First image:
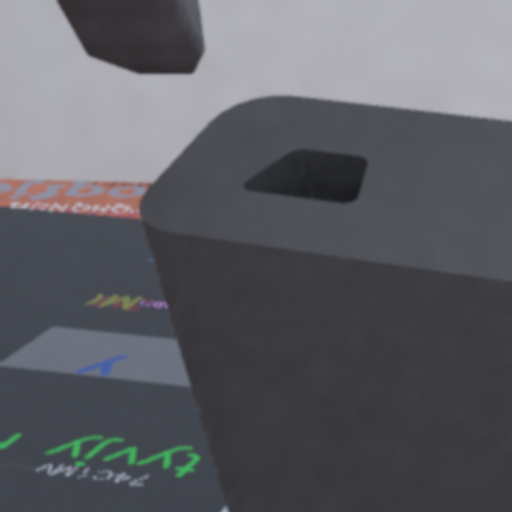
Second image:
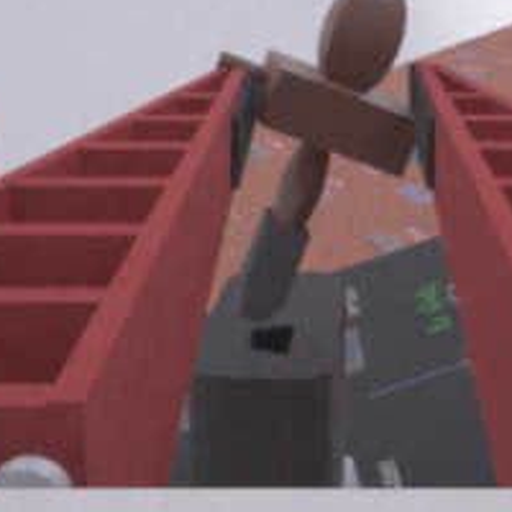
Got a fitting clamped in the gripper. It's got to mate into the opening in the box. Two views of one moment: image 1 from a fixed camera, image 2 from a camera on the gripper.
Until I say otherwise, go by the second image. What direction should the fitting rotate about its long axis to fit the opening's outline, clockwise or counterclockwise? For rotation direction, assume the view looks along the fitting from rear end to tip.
clockwise

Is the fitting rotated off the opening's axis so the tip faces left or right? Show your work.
Tip at (249, 314)
50 mm back along its center line: (353, 54)
If it were straight, that would be at (249, 36)
The difference has a component of 103.9 px right
At about 5.61 px/mm, that's 103.9 / 5.61 = 18.5 mm
Its rear end leans asin(18.5 / 50) = 22° that way, so its tip points left
Answer: left

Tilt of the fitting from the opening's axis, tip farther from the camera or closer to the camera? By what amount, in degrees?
2° closer

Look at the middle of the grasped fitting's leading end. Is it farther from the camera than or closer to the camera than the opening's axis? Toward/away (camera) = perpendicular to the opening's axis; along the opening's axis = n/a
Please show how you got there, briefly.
The second image: tip at (249, 314), opening at (270, 338)
The first image: tip at (168, 59), opening at (313, 174)
Let g be the gap along the axis, d the offset away from the second image's camera, and s the offset to the right in the second image
s ≈ -3.9 mm
In the second image it looks 4.0 mm out along the axis: 0.92 g + 0.4 d = 4.0
In the first image it looks -11.9 mm across the axis (right is positive): 0.9 d - 0.44 s = -11.9
Solving: g = 10.9 mm, d = -15.1 mm
Answer: closer
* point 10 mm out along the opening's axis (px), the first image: (294, 90)
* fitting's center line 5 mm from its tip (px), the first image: (152, 28)
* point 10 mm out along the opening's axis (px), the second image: (270, 287)
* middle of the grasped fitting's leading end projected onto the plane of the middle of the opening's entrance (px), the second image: (249, 375)
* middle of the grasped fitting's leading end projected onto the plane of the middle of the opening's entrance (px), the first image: (193, 149)

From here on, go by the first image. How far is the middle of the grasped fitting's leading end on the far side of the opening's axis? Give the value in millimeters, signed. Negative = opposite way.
10.6

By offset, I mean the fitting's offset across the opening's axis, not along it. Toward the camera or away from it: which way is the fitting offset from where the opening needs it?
Away

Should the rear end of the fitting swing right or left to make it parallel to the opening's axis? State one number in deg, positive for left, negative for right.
-8

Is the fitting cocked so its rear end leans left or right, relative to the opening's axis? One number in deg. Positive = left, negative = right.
8
